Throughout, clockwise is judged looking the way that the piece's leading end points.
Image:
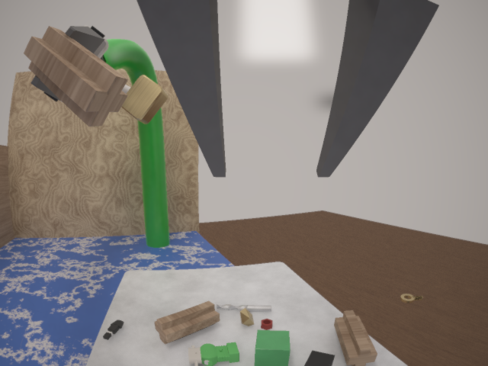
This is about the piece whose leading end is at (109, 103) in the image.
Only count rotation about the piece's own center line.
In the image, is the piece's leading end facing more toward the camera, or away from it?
Toward
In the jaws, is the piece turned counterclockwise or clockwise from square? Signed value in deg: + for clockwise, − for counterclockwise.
13
